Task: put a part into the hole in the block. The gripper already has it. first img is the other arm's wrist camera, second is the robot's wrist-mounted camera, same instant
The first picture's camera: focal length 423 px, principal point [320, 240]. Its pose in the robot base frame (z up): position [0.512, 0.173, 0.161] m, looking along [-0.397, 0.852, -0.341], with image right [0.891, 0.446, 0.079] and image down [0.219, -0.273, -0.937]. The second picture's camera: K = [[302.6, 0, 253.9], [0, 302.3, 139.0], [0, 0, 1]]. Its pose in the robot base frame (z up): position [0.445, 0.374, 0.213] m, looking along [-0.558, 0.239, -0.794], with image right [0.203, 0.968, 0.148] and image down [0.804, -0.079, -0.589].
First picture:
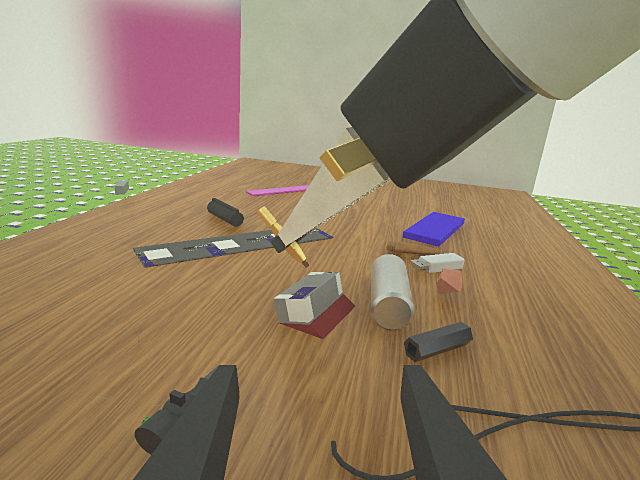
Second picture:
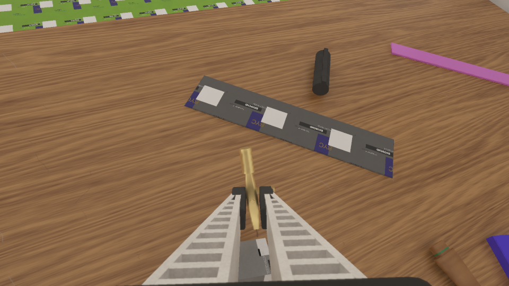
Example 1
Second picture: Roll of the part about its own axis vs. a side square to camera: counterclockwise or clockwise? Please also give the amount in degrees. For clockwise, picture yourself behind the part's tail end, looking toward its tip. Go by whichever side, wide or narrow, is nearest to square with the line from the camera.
Can't tell exactly from this view: probably between 15° clockwise and 17° counterclockwise. A closer look or another angle would help.
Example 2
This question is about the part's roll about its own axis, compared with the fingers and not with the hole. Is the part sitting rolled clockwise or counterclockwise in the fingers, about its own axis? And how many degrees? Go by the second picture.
Hard to tell from this view: probably between 5° clockwise and 26° counterclockwise. A closer look or another angle would help.
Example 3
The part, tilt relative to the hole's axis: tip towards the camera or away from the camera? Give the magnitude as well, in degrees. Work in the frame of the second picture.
Towards, 27°
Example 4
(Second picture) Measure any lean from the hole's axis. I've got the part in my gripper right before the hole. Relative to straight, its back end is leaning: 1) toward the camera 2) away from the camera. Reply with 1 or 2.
2
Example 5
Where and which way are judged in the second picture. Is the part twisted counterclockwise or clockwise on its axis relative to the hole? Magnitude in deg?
Can't tell exactly from this view: probably between 40° clockwise and 8° clockwise. I'd look again from closer, or from another side.
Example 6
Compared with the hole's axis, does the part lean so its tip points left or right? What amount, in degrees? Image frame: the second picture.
Right, 17°
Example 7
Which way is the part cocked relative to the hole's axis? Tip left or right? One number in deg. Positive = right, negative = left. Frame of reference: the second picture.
17
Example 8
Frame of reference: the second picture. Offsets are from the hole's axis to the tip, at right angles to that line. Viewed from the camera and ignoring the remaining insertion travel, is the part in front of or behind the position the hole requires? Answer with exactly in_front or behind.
behind
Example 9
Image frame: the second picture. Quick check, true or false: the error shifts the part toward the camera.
False
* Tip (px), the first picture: [307, 266]
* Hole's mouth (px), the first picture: [318, 274]
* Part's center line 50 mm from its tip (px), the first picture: [261, 210]
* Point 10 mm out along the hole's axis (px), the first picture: [315, 260]
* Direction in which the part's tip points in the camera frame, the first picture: [0.64, 0.77, 0.02]
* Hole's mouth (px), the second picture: [259, 252]
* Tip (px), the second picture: [257, 235]
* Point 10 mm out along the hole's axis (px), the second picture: [261, 242]
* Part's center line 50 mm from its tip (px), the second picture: [245, 150]
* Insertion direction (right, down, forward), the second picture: [-0.09, 0.79, 0.61]
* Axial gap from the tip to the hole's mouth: 6.0 mm
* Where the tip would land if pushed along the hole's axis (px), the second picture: [256, 241]
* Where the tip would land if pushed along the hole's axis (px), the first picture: [309, 274]
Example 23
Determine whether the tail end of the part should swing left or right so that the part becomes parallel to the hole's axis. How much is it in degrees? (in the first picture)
Right, 29°
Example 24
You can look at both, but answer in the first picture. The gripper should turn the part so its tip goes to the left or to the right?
So the tip goes to the left.
